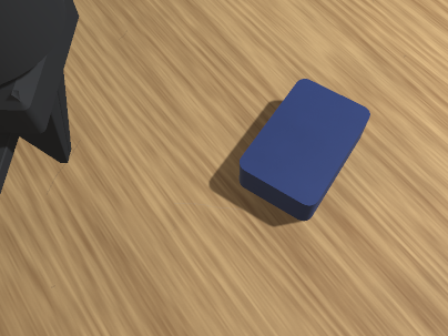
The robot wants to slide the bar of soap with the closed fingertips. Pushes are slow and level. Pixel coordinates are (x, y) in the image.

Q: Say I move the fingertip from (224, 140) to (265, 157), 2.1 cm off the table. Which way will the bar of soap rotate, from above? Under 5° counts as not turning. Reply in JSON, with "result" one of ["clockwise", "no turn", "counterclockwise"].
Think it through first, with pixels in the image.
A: In the image, it goes mostly right.
The center of mass is at (304, 146). Projected to the push's height, it's at (305, 140).
The push's line passes below the center of mass.
Pushing right, below the center of mass, turns it counterclockwise.
Answer: {"result": "counterclockwise"}
